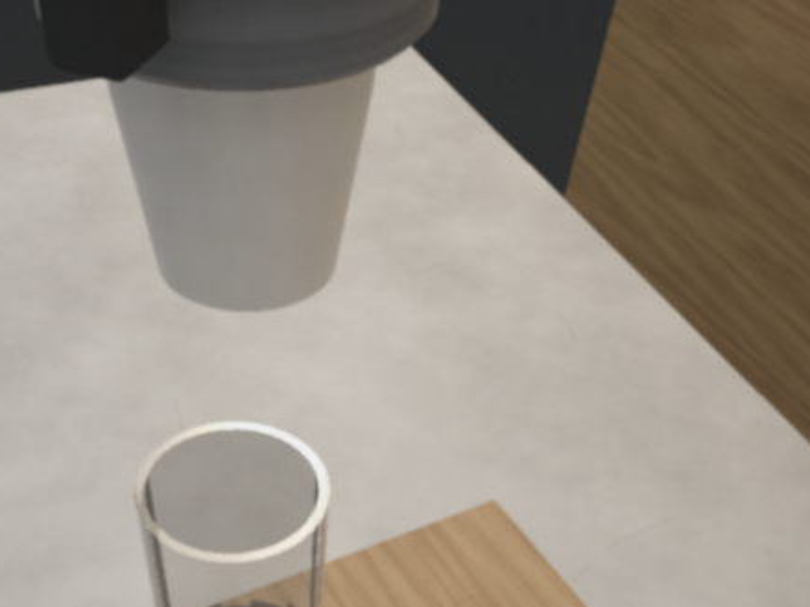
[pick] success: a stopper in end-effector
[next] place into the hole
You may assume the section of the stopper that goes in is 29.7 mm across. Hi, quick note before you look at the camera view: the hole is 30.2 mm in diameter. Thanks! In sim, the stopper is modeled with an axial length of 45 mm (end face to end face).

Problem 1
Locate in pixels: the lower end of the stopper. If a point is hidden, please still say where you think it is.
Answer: (247, 258)
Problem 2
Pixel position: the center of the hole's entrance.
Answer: (232, 487)
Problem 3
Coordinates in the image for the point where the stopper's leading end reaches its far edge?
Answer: (244, 209)
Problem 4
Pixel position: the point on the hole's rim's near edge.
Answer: (234, 554)
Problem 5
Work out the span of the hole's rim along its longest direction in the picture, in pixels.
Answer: 176 px
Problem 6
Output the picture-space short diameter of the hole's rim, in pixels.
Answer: 125 px
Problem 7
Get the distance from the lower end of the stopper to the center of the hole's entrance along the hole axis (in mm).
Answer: 43.1 mm
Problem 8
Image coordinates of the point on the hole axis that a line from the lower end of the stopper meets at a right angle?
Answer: (217, 250)
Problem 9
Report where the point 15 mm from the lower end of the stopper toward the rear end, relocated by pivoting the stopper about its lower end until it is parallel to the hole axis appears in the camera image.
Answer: (243, 138)
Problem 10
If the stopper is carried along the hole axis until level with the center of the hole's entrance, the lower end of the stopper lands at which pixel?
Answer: (255, 494)
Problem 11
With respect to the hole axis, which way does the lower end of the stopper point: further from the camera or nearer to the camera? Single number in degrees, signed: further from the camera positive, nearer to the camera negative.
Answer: 0
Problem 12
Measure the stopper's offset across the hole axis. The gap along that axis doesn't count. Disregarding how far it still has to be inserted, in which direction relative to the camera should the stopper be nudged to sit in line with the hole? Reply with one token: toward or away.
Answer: away
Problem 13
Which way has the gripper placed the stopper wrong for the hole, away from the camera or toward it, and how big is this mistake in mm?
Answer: Toward the camera, 1.8 mm.
